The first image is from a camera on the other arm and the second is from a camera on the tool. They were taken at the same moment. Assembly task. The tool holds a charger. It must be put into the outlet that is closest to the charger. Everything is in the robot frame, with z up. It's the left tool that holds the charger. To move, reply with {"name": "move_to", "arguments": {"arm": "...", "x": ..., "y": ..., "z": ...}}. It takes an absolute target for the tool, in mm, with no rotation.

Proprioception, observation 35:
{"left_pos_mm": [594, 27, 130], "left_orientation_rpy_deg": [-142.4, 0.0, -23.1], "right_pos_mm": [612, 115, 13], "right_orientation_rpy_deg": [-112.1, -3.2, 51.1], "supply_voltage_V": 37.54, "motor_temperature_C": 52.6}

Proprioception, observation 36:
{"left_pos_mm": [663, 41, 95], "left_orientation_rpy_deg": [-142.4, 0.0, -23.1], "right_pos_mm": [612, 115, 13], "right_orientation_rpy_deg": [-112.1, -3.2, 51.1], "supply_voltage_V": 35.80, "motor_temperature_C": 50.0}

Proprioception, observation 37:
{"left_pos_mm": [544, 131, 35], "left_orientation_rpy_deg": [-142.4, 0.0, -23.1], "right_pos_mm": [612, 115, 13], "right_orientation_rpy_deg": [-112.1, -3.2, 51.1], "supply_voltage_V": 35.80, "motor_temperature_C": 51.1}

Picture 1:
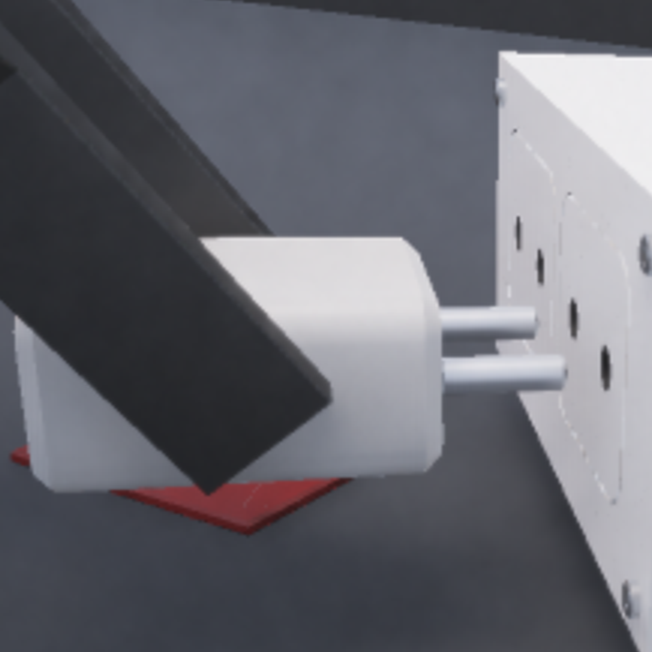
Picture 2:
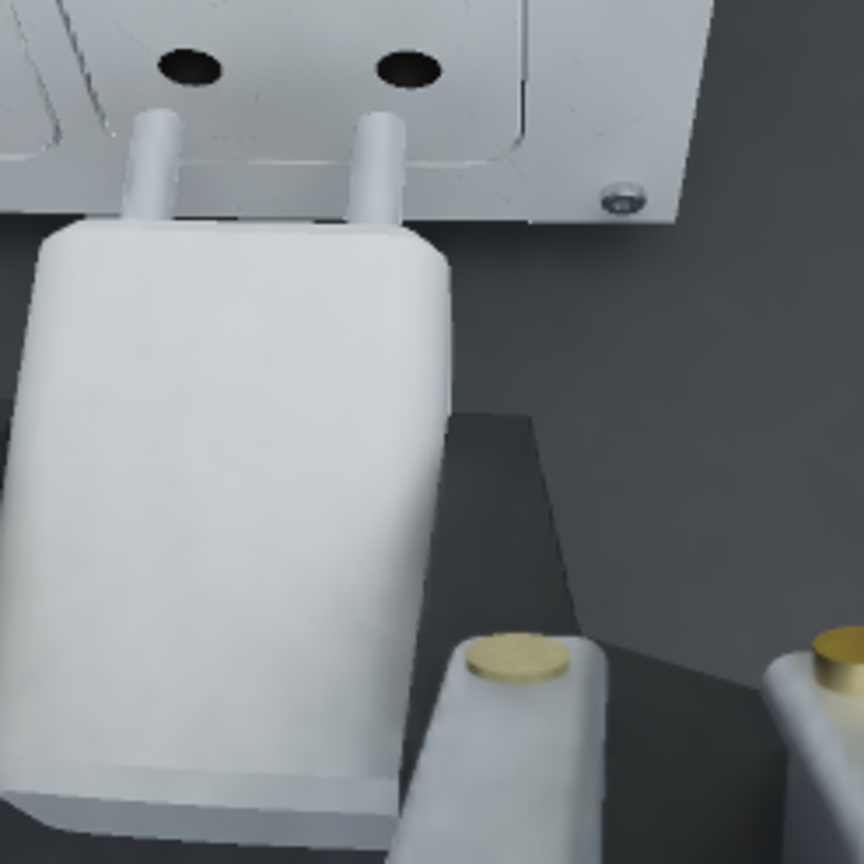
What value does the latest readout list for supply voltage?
35.80 V
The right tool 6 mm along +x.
{"name": "move_to", "arguments": {"arm": "right", "x": 618, "y": 115, "z": 13}}
